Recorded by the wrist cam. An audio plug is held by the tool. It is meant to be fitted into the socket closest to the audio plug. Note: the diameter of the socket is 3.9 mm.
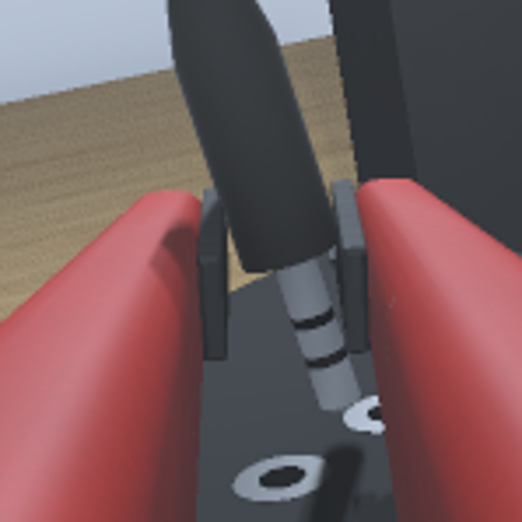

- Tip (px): (342, 405)
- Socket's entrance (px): (389, 411)
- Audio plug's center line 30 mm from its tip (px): (230, 68)
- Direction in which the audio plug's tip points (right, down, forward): [0.30, 0.93, 0.20]
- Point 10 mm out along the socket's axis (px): (371, 302)
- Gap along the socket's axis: 2.4 mm
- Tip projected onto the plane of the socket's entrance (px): (346, 431)
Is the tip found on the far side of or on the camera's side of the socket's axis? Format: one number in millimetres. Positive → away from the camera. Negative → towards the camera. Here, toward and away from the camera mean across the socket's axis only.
-2.6
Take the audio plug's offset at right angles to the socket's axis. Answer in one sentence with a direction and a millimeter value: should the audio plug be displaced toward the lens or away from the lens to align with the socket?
It should be displaced 2.6 mm away from the lens.
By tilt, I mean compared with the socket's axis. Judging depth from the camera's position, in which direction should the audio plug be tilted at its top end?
Toward the camera's position
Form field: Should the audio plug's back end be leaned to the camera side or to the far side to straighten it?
The back end should be leaned 2° to the camera side.
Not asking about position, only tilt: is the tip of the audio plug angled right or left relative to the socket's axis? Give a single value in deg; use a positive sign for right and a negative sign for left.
8
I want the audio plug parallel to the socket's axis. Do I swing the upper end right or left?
Right
